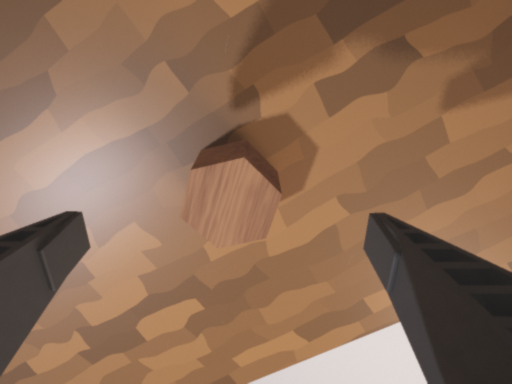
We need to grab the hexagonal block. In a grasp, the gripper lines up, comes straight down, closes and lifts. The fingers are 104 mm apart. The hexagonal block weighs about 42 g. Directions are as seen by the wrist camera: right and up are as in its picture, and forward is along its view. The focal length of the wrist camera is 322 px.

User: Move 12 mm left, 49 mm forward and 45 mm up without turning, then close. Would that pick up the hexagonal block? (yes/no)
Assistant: no

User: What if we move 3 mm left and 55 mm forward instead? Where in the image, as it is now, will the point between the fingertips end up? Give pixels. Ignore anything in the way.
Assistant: [231, 218]

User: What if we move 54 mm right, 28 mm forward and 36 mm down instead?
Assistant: [350, 302]
